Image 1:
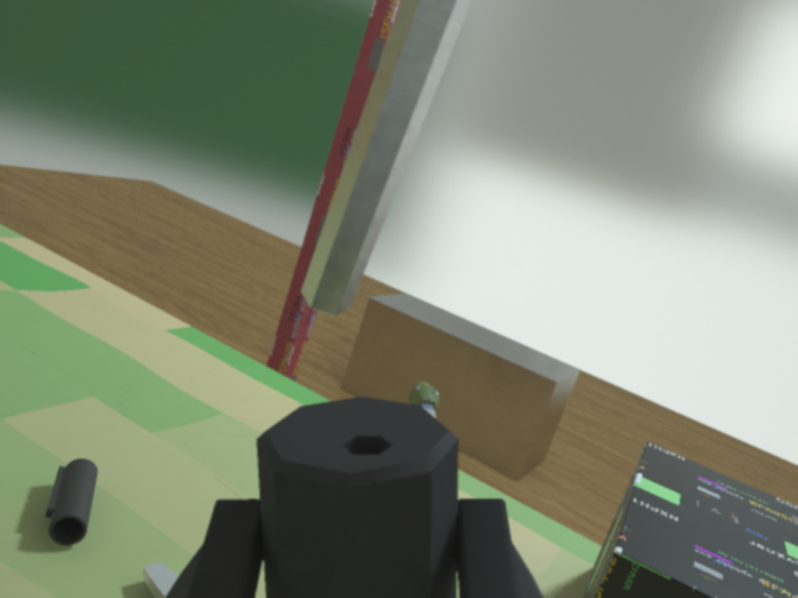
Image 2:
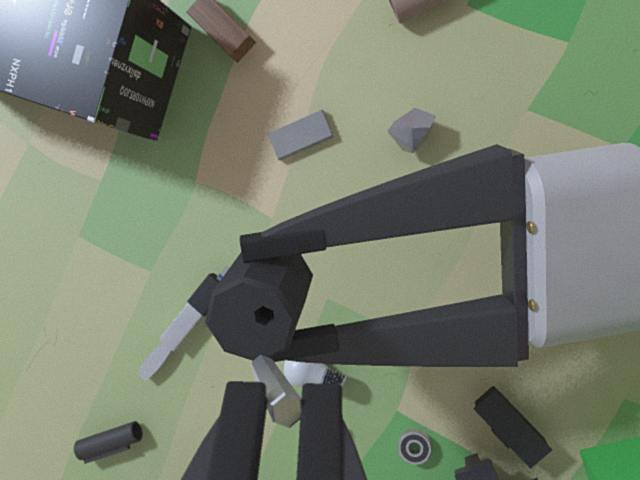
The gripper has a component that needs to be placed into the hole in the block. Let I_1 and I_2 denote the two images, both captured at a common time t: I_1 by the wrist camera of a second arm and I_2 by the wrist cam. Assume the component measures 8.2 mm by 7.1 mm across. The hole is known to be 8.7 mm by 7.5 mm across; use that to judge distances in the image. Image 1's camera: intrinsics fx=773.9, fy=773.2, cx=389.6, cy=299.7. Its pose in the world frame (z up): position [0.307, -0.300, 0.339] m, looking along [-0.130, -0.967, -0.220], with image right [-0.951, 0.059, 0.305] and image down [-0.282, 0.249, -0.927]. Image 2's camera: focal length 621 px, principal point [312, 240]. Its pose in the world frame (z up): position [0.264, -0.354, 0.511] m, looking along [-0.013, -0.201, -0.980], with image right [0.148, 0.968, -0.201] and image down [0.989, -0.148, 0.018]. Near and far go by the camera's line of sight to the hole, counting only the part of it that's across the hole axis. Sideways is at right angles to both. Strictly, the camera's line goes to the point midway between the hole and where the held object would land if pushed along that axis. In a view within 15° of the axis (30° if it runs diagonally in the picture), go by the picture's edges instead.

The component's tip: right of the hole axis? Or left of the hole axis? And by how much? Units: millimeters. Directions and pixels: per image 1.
left, 6.3 mm

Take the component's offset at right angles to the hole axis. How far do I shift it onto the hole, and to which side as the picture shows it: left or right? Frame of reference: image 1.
6.3 mm to the right

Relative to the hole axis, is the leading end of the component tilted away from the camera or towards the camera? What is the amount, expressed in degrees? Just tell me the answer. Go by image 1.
away, 22°

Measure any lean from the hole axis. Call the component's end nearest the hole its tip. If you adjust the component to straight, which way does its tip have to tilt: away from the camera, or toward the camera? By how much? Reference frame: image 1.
Toward the camera, 22 degrees

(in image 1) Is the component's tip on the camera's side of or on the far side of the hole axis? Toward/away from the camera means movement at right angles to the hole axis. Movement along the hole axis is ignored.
camera's side

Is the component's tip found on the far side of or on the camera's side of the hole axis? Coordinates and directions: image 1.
camera's side

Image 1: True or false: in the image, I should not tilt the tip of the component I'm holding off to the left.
True
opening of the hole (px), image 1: [367, 445]
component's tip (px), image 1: [325, 301]
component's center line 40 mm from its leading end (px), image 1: [412, 65]
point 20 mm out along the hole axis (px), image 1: [365, 334]
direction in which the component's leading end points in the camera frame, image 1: [-0.33, 0.77, 0.55]
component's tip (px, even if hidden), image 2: [262, 366]
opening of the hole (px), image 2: [264, 316]
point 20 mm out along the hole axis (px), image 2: [252, 341]
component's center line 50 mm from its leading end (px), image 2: [277, 393]
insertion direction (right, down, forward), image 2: [0.14, -0.33, 0.93]
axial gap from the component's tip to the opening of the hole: 26.8 mm
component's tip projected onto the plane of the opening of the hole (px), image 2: [277, 329]
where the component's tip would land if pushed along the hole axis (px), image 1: [330, 456]

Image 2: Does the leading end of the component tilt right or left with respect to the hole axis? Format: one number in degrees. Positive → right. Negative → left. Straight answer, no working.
-6

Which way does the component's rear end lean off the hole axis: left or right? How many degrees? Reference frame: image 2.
right, 6°
